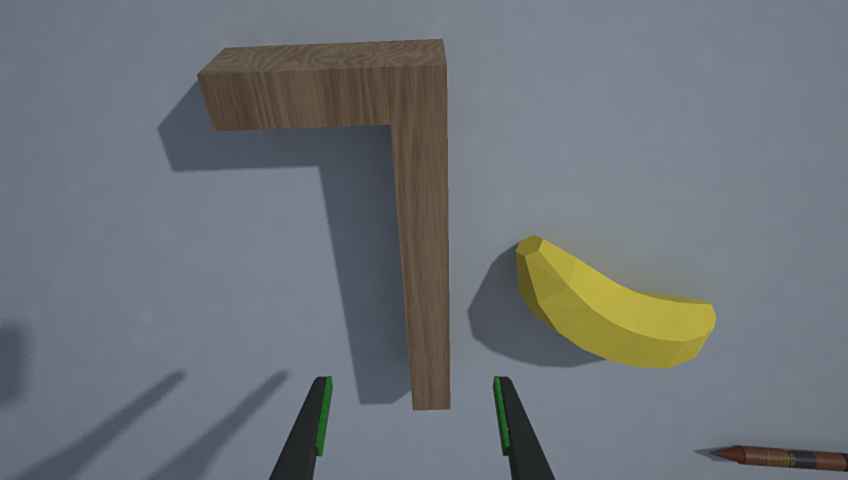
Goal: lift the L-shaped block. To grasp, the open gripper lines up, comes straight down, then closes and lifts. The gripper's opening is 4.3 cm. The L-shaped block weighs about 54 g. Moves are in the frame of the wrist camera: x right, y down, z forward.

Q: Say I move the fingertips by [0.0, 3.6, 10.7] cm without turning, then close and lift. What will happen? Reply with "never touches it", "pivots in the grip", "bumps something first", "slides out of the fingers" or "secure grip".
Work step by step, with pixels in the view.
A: Open fingertips: [373, 394] and [463, 394]
Their height above the table: 1.4 cm
Way in: clear.
Between the pads: nothing. They close 0.3 cm to the side of it.
Answer: never touches it
